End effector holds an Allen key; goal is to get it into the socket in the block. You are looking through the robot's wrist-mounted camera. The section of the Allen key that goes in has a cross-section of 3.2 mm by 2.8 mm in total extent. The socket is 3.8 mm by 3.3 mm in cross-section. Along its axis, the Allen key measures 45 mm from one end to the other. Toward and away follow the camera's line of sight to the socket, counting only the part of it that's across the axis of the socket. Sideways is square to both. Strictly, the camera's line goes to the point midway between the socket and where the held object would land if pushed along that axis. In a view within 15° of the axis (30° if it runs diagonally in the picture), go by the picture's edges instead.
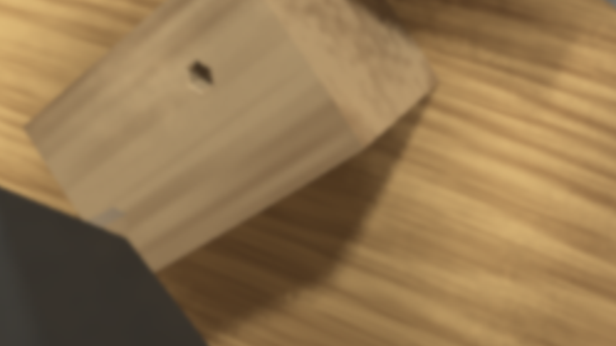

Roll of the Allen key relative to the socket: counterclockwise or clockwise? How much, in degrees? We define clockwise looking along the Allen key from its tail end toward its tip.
Can't tell exactly from this view: somewhere between 16 degrees clockwise and 12 degrees counterclockwise. A closer look or another angle would help.
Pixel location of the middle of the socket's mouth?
[199, 77]
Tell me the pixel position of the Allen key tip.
[116, 220]
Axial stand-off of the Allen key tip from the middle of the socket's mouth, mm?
26.1 mm
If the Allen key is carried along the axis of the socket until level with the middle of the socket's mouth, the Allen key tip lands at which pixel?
[234, 143]
